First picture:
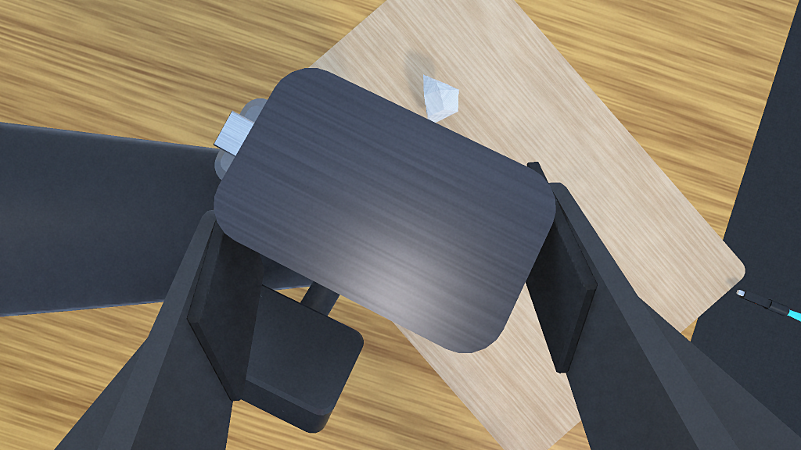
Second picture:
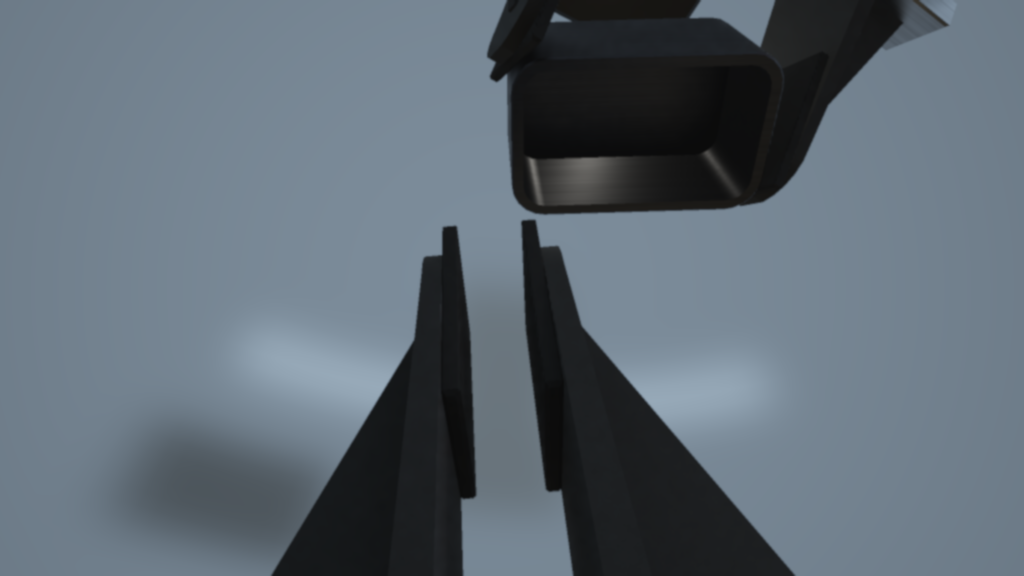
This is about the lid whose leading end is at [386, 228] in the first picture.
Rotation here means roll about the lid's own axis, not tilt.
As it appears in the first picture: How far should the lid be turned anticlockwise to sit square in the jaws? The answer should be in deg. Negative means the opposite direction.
+32
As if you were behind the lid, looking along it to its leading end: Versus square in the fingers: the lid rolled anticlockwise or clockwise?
clockwise
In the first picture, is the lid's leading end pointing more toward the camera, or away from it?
away
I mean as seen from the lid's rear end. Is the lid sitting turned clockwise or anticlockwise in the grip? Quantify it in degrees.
clockwise, 32°
